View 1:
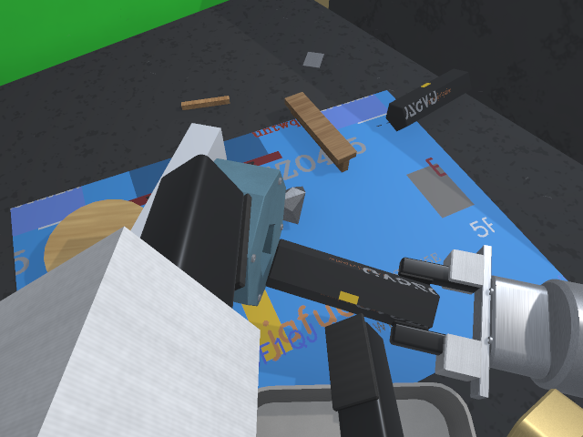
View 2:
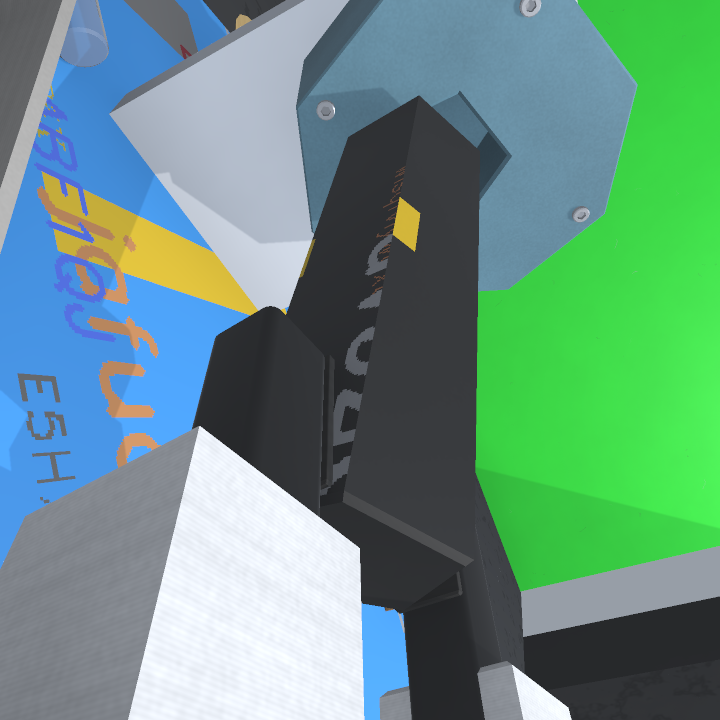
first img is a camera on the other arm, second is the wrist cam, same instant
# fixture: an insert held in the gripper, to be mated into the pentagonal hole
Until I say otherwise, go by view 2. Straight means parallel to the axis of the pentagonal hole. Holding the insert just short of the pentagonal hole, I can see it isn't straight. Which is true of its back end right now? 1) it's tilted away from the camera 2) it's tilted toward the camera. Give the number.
1
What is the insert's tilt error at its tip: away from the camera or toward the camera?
The tip is off by 2° toward the camera.
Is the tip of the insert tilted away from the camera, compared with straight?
No
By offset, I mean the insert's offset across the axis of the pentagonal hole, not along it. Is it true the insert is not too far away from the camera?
Yes
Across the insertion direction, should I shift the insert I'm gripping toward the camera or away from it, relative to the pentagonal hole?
I should shift it away from the camera.
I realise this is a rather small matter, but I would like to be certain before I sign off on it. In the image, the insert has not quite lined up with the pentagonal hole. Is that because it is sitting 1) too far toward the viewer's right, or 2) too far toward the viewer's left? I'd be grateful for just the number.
2
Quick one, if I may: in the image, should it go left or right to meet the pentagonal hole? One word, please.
right
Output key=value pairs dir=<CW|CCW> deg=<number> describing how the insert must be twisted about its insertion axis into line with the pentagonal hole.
dir=CW deg=8
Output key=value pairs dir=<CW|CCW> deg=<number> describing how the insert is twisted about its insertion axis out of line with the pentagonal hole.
dir=CCW deg=8
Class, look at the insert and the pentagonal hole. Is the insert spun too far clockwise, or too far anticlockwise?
anticlockwise
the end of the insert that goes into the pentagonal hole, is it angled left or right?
right
